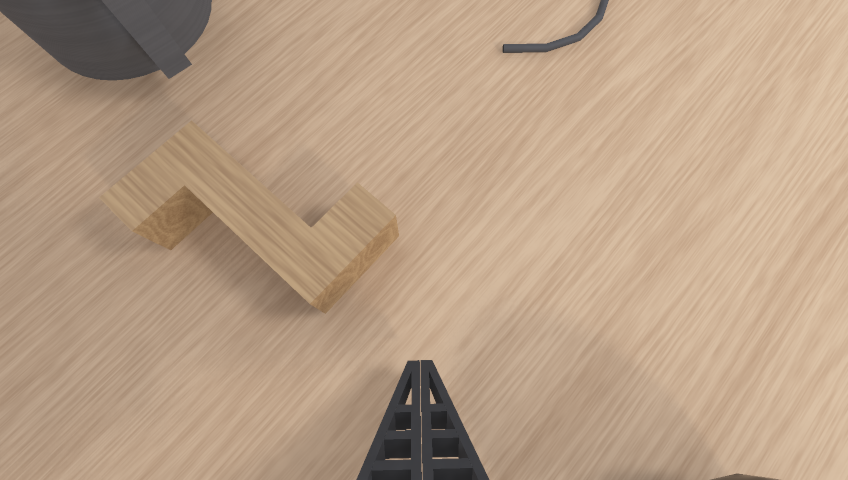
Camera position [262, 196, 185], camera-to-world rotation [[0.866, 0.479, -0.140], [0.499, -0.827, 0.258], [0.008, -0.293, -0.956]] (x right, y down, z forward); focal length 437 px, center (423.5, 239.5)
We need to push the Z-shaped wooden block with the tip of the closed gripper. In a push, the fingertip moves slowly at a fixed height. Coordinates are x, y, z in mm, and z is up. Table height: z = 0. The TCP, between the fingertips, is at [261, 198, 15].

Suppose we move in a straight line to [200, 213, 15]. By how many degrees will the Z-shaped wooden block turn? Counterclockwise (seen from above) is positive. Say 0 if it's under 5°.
0

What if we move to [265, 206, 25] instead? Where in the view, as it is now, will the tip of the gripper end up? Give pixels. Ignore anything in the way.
[442, 352]

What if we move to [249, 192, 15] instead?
[383, 366]

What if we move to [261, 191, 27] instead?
[409, 386]

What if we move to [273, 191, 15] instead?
[438, 401]

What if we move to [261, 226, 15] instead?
[455, 303]
